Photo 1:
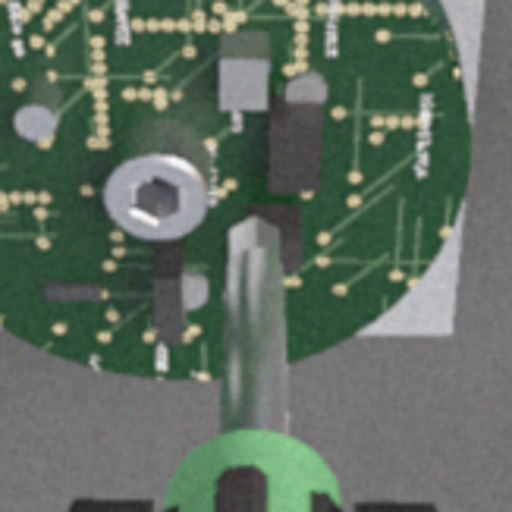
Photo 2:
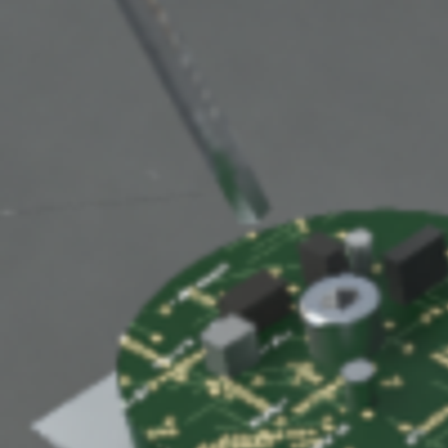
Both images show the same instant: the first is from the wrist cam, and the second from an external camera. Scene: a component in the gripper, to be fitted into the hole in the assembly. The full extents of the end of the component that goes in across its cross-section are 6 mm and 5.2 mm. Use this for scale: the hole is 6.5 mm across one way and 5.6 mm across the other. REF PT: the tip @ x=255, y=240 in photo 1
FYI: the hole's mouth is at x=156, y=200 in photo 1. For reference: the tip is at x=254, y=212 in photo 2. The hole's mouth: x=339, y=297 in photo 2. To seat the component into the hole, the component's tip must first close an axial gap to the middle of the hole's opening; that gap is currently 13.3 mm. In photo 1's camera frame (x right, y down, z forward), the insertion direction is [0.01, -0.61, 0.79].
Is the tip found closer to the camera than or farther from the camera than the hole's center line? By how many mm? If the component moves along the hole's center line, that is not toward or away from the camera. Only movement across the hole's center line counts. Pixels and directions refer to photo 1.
4.9 mm closer

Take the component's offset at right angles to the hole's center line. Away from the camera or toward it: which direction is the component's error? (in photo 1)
Toward the camera.

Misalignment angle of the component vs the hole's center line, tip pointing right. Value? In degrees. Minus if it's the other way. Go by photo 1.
1

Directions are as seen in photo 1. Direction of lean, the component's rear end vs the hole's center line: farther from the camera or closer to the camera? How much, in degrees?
17 degrees closer

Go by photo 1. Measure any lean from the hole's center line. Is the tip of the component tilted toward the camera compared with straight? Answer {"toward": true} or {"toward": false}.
{"toward": false}

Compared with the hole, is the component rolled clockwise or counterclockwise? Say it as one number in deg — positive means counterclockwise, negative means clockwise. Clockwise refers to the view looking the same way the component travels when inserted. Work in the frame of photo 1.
0
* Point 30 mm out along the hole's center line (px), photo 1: x=142, y=370
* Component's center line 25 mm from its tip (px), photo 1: x=254, y=331
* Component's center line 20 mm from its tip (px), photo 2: x=202, y=117
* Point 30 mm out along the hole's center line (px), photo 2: x=309, y=124
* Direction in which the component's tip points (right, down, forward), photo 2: [0.34, 0.50, 0.80]
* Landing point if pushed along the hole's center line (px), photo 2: x=269, y=285
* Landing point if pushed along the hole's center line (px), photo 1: x=256, y=171

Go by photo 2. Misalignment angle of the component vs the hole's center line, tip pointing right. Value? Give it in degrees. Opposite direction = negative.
14

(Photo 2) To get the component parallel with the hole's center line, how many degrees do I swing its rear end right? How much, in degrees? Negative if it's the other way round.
14

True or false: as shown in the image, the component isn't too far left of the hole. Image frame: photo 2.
False

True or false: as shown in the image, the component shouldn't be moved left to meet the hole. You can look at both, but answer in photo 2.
True
